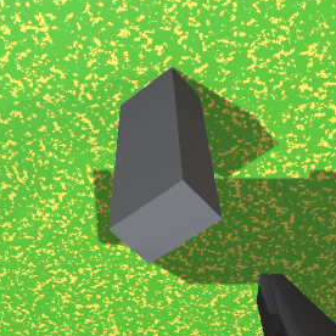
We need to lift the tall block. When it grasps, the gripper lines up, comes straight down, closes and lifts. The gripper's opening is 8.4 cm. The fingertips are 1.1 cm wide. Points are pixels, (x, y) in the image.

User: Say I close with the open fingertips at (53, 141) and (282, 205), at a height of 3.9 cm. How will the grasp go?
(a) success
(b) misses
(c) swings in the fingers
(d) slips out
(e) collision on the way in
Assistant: a
